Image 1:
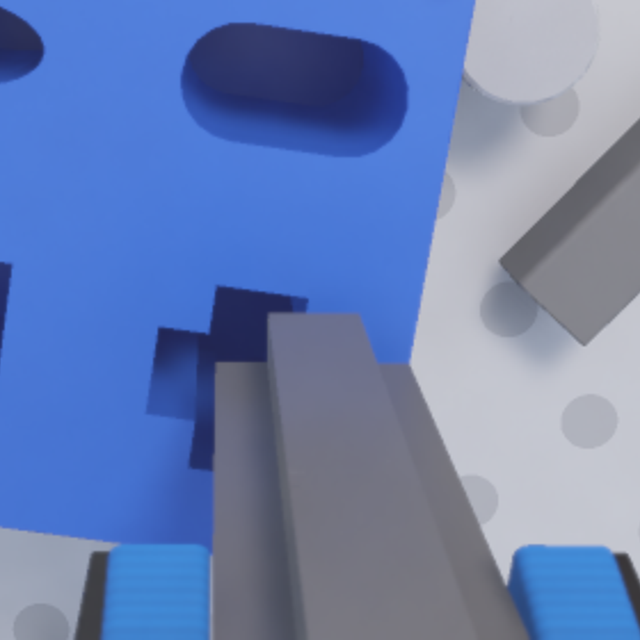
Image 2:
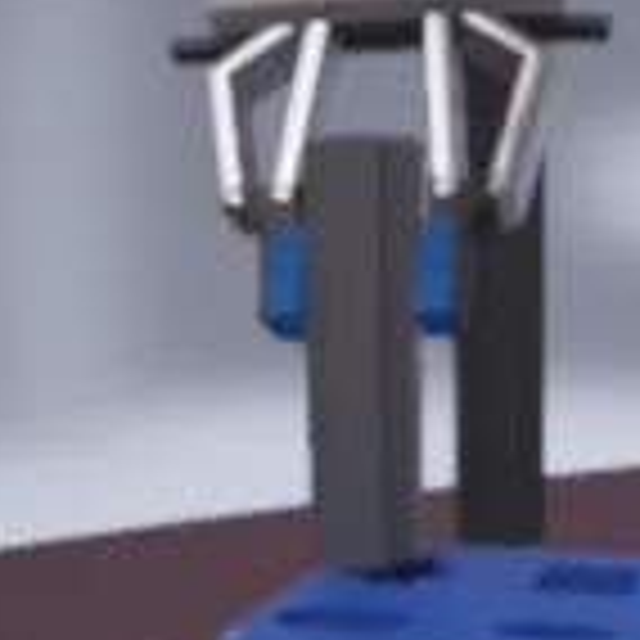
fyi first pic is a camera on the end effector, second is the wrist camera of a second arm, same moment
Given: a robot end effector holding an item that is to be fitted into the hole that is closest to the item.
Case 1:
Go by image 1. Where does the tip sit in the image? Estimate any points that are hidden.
(311, 403)
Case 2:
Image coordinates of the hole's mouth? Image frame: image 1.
(247, 383)
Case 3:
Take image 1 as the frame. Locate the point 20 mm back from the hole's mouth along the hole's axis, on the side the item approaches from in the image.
(251, 434)
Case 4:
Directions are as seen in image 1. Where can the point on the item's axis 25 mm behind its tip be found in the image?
(324, 471)
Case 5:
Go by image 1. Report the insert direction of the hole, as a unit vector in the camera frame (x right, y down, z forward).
[-0.01, -0.15, 0.99]
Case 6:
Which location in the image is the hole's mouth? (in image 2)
(401, 569)
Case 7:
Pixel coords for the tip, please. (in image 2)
(368, 557)
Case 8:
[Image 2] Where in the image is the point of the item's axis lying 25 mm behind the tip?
(366, 471)
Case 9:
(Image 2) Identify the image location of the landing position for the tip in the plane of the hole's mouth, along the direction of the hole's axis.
(369, 567)
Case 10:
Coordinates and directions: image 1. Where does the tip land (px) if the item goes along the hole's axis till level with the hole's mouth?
(309, 396)
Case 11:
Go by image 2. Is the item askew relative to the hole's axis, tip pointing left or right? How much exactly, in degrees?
0°
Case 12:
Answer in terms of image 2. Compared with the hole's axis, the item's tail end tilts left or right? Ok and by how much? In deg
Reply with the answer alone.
0°
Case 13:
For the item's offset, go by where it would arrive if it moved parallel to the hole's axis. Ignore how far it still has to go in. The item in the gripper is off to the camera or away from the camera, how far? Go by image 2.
Away from the camera, 3.9 mm.
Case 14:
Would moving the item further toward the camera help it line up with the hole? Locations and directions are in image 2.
Yes
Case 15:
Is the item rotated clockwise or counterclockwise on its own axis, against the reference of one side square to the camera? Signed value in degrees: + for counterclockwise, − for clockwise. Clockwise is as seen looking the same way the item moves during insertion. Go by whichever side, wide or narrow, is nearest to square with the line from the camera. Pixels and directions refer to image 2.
-12
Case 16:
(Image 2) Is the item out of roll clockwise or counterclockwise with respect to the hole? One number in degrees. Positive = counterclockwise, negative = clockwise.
8
